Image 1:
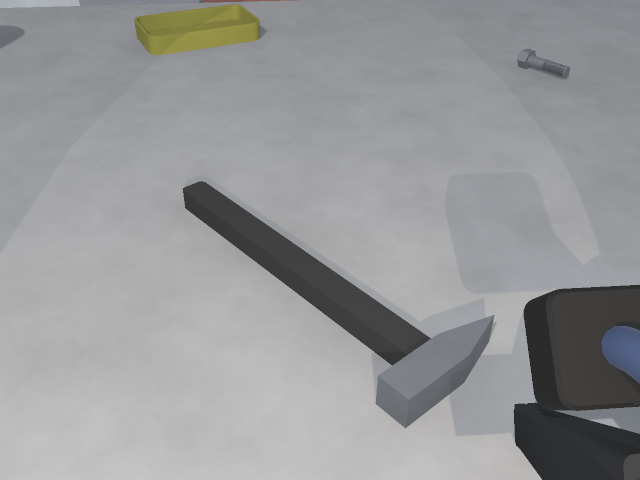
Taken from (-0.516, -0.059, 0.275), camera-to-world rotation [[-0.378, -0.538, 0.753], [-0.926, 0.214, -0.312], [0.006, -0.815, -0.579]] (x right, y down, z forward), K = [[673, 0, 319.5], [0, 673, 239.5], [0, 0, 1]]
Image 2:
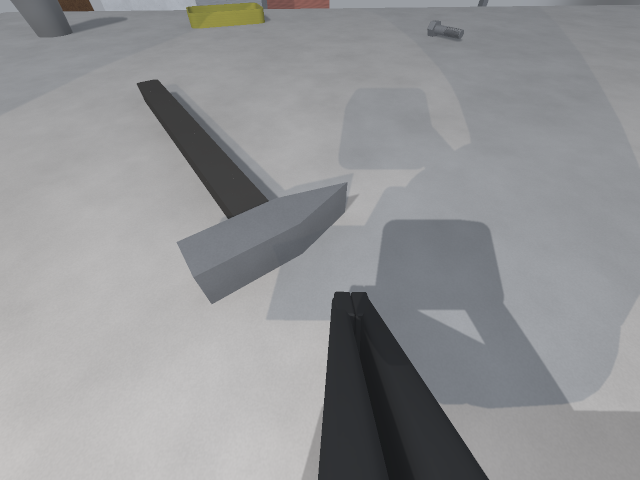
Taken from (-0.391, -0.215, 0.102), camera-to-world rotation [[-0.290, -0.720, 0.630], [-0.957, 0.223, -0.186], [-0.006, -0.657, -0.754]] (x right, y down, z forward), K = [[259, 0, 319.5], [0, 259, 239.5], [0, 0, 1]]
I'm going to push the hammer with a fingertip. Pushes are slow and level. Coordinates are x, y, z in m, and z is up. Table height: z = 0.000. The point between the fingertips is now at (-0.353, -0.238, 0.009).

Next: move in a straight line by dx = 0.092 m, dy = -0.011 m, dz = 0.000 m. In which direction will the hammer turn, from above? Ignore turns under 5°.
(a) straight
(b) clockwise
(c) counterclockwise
c
